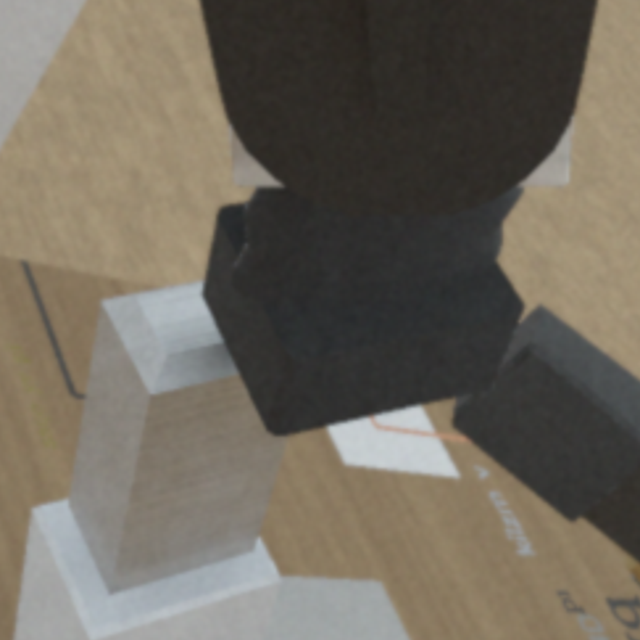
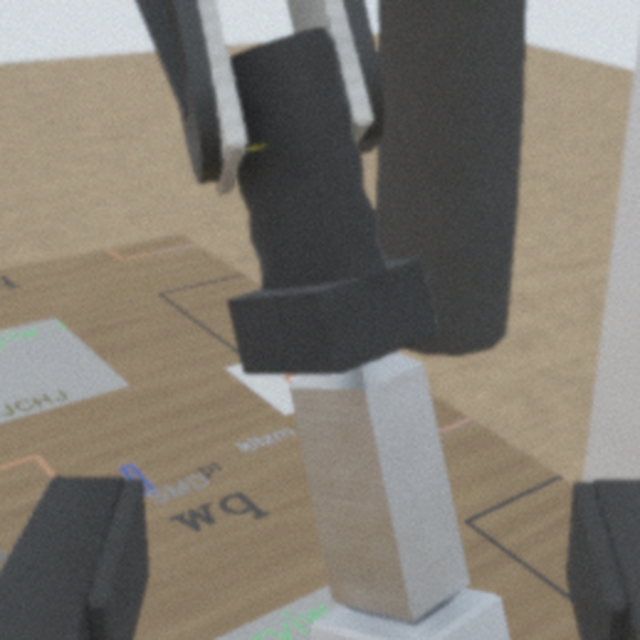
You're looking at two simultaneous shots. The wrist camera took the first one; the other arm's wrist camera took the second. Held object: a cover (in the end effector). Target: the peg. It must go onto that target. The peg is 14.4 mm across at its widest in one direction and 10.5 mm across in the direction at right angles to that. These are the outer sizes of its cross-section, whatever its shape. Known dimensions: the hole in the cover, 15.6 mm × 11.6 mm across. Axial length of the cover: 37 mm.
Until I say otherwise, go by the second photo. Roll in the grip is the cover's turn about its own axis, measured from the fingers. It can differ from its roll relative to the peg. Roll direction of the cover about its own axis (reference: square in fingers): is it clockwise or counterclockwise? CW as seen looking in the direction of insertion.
Counterclockwise
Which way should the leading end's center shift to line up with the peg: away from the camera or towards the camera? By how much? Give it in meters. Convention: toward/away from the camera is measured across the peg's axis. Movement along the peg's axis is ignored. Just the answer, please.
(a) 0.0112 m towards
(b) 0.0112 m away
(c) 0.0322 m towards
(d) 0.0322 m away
b
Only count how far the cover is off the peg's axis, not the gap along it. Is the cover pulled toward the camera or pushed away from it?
pulled
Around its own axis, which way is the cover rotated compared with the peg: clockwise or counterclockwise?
Clockwise
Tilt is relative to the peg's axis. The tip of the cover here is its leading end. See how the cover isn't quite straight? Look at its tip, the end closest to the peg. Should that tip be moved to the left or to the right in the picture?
Left
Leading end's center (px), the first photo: [347, 339]
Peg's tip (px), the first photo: [211, 312]
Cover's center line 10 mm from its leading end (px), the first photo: [374, 251]
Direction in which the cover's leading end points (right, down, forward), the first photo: [-0.23, 0.69, 0.69]
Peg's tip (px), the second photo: [352, 360]
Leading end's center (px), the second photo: [340, 354]
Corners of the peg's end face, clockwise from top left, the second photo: [306, 368], [343, 353], [399, 353], [362, 368]
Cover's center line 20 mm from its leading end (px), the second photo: [301, 188]
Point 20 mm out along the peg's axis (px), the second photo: [320, 206]
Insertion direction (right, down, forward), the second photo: [0.20, 0.98, -0.06]
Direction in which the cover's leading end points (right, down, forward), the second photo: [0.23, 0.97, -0.08]
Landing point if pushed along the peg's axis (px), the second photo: [345, 381]
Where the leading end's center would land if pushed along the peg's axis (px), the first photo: [339, 366]
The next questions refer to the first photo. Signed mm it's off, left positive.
-11.1 mm
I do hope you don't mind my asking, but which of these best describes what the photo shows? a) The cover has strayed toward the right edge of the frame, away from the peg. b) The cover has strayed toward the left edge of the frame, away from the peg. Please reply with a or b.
a
